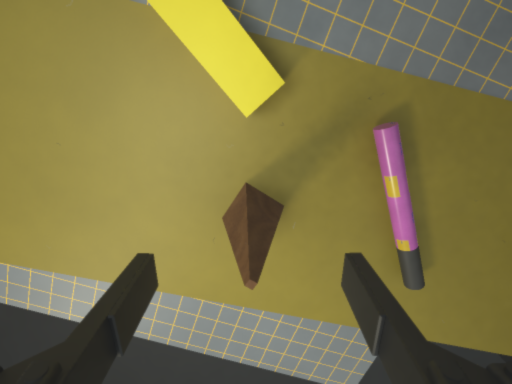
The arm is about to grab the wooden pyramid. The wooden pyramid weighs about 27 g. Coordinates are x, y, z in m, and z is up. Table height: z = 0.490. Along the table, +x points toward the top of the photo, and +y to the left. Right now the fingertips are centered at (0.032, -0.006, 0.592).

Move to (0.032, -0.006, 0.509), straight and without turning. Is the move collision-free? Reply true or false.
true

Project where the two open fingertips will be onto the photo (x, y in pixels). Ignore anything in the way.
(196, 198) and (307, 198)

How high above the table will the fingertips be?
0.019 m
